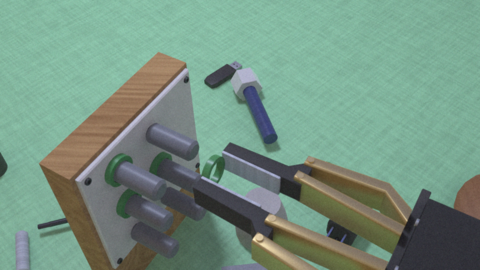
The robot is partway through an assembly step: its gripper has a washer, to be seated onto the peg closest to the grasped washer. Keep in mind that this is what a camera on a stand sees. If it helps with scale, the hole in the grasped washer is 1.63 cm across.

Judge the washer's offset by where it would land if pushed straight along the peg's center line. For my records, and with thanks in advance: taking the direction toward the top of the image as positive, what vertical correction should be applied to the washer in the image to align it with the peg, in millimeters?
+6.9 mm
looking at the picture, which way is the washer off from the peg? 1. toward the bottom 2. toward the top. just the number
1
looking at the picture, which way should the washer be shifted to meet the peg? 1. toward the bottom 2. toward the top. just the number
2
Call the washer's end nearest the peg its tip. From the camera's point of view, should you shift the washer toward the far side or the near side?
The far side
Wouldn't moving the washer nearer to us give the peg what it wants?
No
